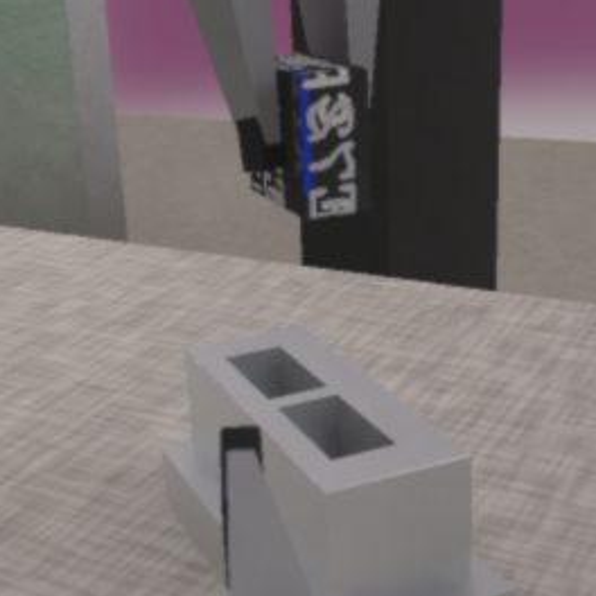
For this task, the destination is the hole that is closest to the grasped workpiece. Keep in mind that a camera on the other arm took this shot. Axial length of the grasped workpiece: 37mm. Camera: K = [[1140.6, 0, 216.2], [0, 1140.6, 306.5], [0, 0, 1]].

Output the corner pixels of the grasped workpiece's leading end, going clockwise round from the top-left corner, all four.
(254,191), (310,182), (367,210), (306,221)

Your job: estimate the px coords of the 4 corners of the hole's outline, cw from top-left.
(277,408), (337,394), (396,444), (331,460)

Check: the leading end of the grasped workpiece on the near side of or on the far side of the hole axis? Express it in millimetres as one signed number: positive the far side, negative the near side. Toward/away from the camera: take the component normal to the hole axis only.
-8.1

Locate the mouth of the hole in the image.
(334,425)

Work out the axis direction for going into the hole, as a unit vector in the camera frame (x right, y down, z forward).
[0.07, 0.93, 0.35]

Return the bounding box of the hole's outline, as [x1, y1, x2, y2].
[277, 394, 396, 460]

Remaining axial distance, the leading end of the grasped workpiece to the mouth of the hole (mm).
71.3 mm

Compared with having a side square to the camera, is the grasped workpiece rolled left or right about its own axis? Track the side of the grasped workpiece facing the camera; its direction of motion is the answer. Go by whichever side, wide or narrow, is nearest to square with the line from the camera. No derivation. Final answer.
Right

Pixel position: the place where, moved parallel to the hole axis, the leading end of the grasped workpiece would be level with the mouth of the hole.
(318,438)

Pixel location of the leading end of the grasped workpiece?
(308,200)

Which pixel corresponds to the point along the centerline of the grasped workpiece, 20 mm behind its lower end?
(305,126)

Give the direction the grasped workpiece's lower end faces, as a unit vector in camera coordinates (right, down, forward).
[0.07, 0.93, 0.35]
